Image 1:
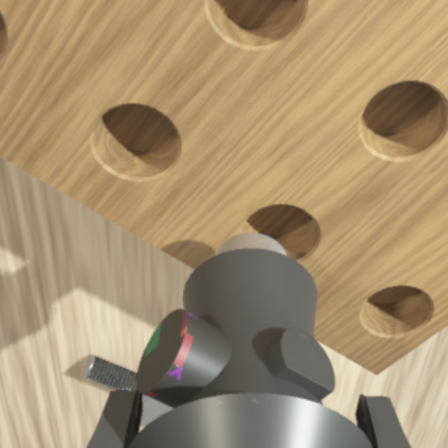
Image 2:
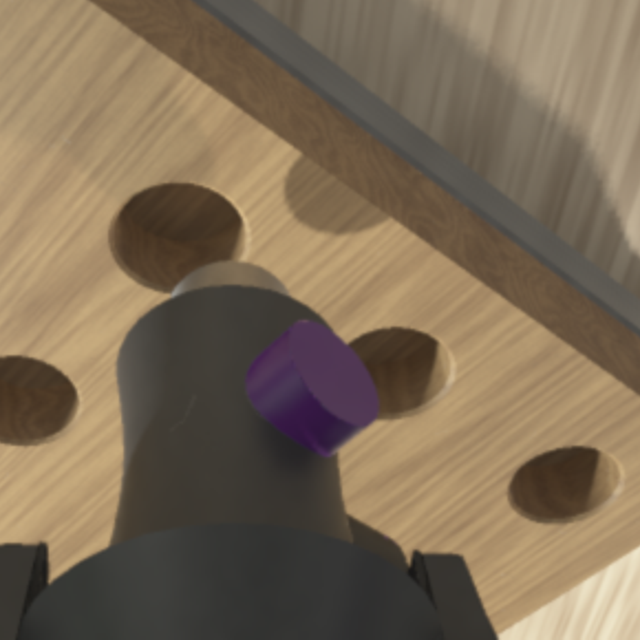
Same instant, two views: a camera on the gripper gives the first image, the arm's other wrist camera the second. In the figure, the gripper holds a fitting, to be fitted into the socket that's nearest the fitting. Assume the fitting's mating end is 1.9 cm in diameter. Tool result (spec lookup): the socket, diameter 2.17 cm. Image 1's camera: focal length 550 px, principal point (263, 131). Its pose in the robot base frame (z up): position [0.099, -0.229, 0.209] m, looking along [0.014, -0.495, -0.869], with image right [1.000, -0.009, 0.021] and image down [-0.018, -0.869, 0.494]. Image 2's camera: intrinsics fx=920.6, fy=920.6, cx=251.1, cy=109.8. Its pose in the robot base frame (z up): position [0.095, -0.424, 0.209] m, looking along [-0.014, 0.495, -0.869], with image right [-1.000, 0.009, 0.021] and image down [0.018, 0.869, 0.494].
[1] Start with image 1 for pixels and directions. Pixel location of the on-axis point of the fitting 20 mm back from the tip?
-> (250, 321)

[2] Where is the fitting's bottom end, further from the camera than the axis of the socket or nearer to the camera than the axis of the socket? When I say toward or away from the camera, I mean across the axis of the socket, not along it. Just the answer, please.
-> nearer

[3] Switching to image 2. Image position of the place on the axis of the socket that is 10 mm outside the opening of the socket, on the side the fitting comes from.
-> (176, 280)

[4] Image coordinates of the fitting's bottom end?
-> (230, 307)

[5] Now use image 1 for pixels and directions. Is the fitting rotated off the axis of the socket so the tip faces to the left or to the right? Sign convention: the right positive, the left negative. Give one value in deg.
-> 0

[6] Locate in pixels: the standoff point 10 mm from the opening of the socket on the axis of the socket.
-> (281, 261)

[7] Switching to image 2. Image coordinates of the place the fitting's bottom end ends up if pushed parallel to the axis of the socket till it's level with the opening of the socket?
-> (230, 255)

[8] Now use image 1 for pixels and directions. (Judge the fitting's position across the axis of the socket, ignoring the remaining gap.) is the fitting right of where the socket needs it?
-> no

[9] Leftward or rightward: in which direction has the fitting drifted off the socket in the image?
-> Leftward

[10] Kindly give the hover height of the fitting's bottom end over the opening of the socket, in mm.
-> 12.6

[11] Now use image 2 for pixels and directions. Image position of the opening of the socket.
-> (179, 239)

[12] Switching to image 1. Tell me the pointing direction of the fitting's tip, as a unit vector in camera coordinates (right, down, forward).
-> [-0.02, -0.49, 0.87]

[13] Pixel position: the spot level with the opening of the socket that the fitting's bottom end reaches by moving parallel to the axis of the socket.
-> (250, 228)

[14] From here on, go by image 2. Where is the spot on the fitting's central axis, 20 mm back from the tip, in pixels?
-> (231, 409)

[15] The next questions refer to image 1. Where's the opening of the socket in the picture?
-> (279, 236)

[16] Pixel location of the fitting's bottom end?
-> (250, 259)

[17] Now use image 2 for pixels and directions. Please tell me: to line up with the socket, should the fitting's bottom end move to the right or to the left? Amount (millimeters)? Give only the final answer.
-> 8.4 mm left

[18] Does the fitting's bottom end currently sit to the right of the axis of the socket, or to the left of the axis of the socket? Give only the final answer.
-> right
